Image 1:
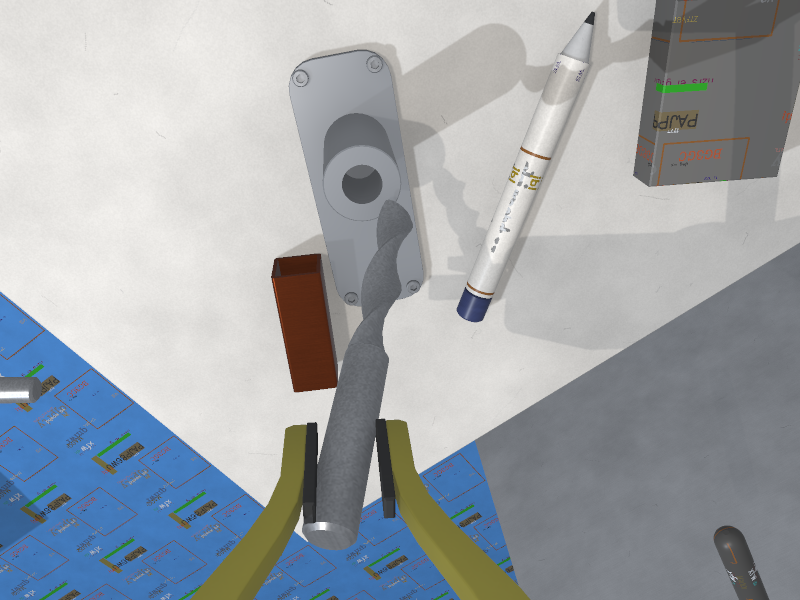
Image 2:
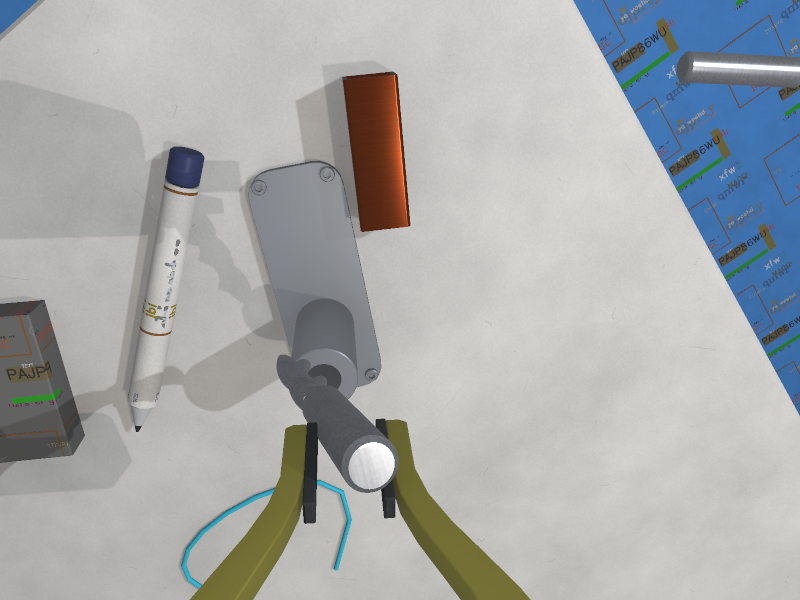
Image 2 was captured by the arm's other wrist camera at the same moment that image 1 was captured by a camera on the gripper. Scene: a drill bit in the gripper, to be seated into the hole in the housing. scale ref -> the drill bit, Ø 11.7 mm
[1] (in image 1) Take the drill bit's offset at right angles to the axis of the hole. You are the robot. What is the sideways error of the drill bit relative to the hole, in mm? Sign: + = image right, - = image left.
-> +9.6 mm

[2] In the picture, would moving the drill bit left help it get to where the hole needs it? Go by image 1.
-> Yes

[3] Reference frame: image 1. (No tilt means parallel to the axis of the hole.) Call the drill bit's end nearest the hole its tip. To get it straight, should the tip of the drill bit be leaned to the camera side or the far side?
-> Lean it 15° to the far side.

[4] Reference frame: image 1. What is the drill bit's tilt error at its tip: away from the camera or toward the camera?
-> The tip is off by 15° toward the camera.

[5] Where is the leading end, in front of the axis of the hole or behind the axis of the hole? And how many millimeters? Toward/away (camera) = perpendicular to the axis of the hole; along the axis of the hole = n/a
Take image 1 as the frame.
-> behind, 10.4 mm

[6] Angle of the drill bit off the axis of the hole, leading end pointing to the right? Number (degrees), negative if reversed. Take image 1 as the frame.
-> 16

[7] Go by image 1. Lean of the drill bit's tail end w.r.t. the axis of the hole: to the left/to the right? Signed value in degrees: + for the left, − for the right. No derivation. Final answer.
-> 16
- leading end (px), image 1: (397, 211)
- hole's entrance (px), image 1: (362, 184)
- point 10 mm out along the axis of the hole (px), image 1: (363, 194)
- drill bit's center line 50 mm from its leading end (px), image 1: (374, 322)
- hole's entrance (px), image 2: (323, 379)
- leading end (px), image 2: (290, 365)
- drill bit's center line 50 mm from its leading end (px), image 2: (315, 396)
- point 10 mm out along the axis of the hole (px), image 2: (323, 393)
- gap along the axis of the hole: 3.4 mm
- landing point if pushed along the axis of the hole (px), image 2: (291, 361)
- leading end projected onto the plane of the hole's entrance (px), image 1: (397, 208)

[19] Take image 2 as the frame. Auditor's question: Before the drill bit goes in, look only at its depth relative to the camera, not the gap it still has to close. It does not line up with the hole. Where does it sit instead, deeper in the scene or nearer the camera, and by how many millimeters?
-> Nearer the camera, 6.9 mm

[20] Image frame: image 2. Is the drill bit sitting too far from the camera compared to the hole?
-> No

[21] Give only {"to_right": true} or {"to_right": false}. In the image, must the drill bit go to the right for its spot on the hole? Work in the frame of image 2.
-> {"to_right": true}

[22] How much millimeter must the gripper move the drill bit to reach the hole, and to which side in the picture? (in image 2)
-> 12.4 mm to the right
